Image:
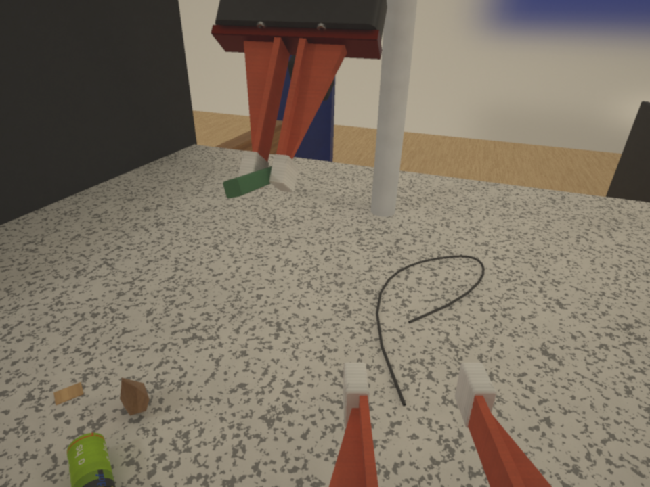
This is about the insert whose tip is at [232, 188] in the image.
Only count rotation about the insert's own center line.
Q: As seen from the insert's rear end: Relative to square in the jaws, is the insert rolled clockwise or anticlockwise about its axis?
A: clockwise
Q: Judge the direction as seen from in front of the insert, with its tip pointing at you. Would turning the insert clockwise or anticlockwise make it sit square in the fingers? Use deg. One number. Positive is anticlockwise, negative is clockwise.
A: -17
